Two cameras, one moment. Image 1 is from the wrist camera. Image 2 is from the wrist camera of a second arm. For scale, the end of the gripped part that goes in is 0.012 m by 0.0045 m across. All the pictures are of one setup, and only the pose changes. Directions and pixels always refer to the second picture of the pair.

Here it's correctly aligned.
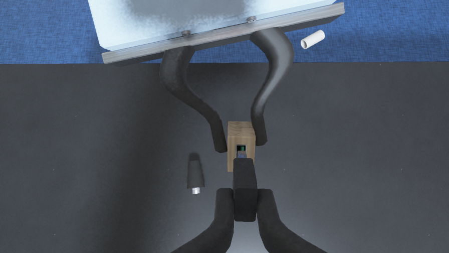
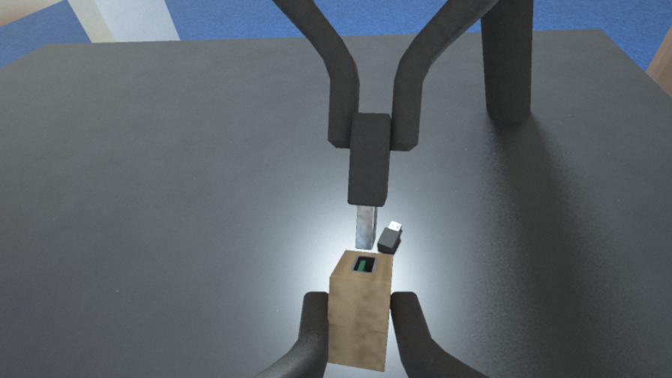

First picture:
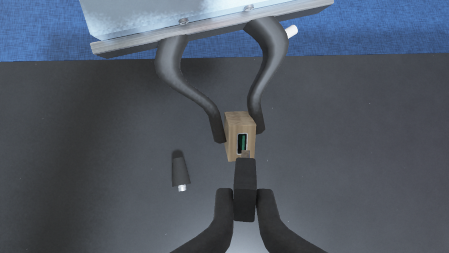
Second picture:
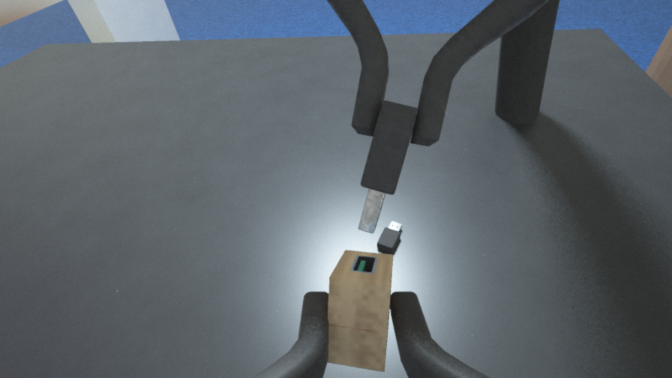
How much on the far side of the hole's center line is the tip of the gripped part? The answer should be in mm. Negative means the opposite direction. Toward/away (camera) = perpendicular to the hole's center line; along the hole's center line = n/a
+4.7
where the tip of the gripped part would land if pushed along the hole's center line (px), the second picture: (365, 258)
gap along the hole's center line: 9.4 mm

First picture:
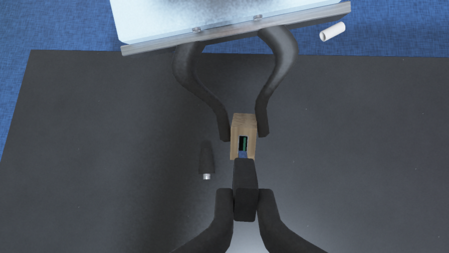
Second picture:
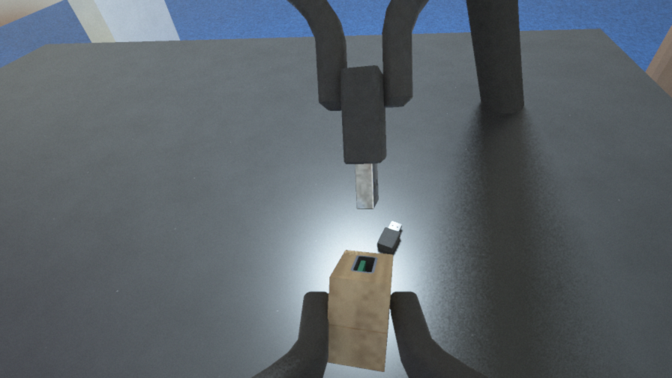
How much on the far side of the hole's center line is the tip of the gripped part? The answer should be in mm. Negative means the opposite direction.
0.0
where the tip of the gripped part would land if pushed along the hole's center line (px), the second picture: (364, 263)
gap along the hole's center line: 16.9 mm

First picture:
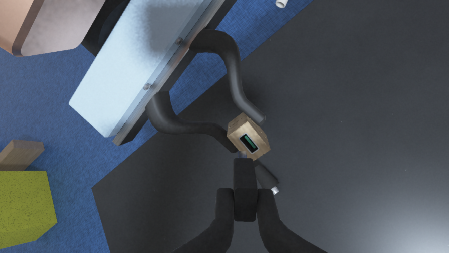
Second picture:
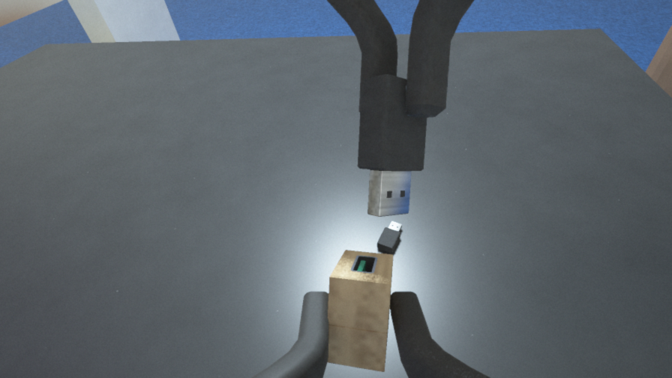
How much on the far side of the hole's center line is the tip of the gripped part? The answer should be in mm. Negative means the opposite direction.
-0.6
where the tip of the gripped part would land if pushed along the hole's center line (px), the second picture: (385, 266)
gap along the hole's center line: 14.8 mm

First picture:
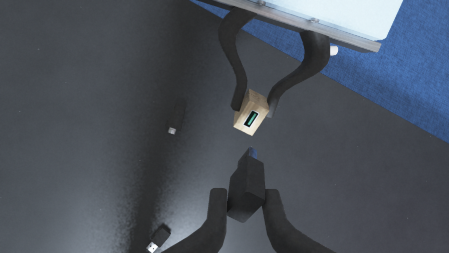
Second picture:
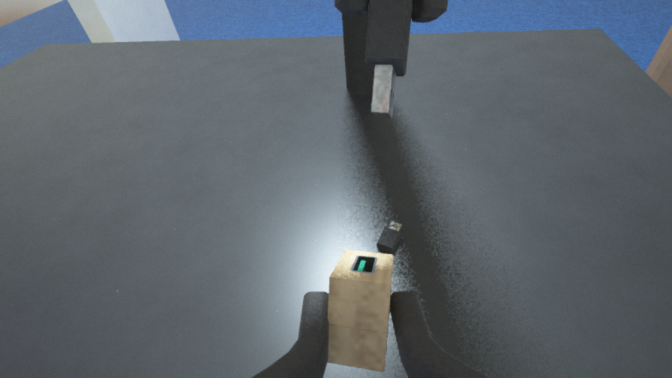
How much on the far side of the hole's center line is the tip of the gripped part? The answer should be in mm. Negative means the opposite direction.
+1.7
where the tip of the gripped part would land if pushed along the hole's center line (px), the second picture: (372, 262)
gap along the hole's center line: 41.1 mm

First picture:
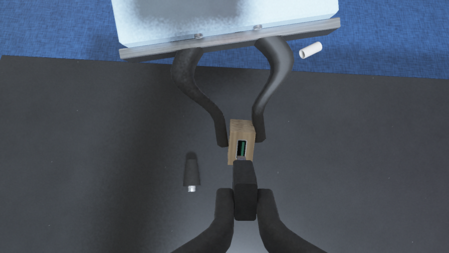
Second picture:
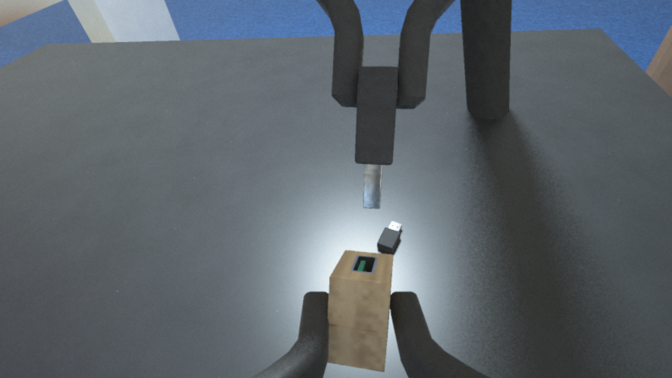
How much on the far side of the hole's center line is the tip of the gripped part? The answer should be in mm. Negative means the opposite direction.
+1.3
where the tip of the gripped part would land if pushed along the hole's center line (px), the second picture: (368, 262)
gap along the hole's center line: 17.3 mm
